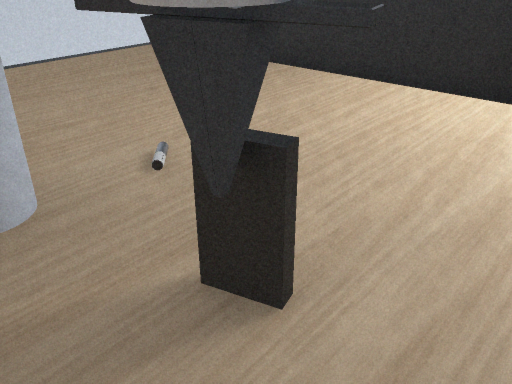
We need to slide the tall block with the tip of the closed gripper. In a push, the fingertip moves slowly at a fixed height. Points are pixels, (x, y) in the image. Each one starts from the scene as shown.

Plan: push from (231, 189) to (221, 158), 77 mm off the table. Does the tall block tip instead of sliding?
Yes.

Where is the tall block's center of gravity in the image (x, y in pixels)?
(244, 217)

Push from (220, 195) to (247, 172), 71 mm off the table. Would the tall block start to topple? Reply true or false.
true
